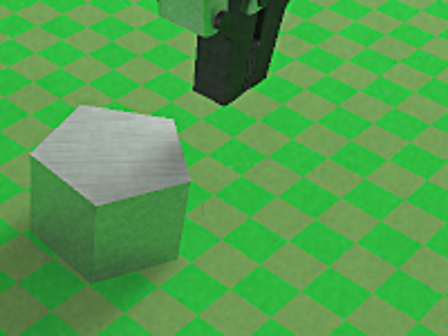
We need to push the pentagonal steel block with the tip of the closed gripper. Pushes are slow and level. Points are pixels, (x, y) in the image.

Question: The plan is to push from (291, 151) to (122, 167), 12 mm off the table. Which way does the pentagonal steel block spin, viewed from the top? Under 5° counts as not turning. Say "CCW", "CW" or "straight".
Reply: CCW
